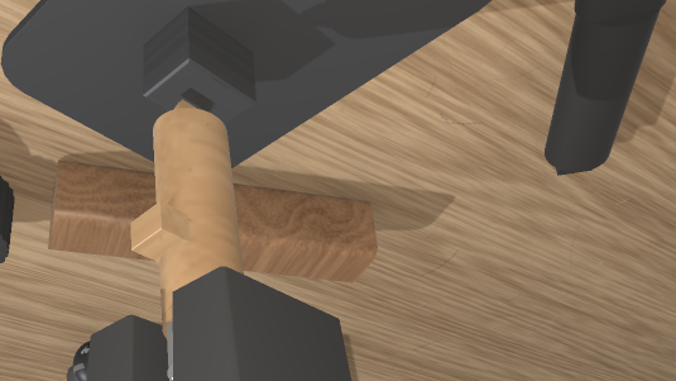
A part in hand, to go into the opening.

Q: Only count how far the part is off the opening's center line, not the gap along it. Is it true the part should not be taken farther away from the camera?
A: No
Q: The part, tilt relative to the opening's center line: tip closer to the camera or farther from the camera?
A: Farther
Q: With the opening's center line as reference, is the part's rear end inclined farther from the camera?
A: No
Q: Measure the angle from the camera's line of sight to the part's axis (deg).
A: 46
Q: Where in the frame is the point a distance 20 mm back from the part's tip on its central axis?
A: (196, 202)
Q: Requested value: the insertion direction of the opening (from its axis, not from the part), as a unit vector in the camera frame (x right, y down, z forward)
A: [0.00, -0.88, 0.48]
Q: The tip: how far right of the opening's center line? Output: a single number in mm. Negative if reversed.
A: -2.0
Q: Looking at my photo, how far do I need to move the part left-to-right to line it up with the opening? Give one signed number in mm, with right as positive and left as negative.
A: +2.0 mm
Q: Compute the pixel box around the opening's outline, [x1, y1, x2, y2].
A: [180, 87, 219, 113]
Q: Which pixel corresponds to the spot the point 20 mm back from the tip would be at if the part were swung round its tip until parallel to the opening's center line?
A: (190, 207)
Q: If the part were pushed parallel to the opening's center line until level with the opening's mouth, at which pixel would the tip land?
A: (187, 85)
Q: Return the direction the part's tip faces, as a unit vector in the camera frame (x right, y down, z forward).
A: [-0.05, -0.85, 0.53]
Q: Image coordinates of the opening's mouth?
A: (200, 100)
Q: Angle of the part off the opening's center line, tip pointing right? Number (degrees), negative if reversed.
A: -3
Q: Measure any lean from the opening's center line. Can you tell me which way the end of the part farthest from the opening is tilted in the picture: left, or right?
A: Right
